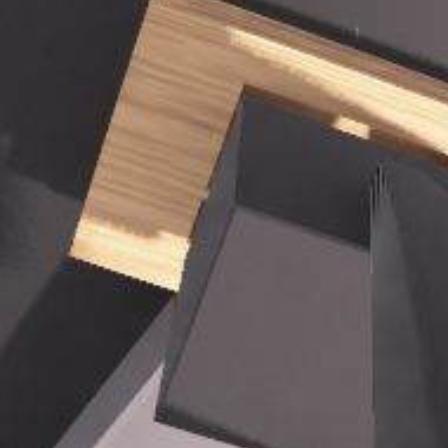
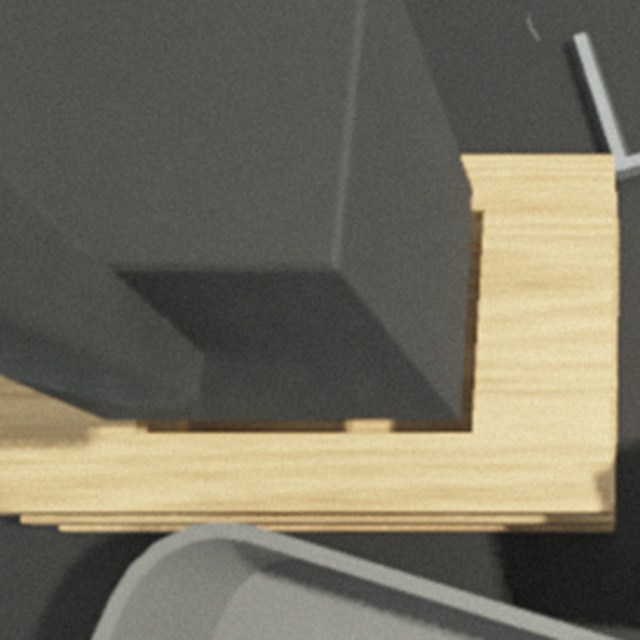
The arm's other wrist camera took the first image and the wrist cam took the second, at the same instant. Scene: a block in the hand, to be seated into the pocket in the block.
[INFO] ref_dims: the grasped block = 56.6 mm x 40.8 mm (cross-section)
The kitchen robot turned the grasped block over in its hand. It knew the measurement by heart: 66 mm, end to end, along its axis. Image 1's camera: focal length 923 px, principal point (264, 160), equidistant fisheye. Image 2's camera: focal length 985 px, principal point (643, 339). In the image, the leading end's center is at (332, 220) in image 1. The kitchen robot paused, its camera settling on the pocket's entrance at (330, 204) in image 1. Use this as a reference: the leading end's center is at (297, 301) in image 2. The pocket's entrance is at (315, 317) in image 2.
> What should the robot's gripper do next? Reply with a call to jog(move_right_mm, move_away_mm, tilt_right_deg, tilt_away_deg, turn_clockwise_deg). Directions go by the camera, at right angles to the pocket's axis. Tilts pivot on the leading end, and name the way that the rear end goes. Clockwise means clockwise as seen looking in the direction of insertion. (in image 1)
jog(0.2, -0.1, 0, 0, 0)
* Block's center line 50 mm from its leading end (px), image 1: (351, 325)
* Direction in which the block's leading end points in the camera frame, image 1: [0.00, -0.31, 0.95]
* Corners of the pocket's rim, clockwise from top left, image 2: (169, 209), (484, 209), (472, 434), (133, 434)
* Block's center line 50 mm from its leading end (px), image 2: (154, 158)
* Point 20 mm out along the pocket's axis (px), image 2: (274, 276)
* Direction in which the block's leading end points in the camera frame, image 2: [0.00, 0.30, 0.95]
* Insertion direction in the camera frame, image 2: [0.00, 0.30, 0.95]
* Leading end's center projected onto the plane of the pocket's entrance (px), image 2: (315, 319)
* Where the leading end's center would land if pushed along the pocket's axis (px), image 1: (329, 205)

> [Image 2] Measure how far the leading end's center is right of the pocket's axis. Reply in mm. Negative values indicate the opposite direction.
-0.1
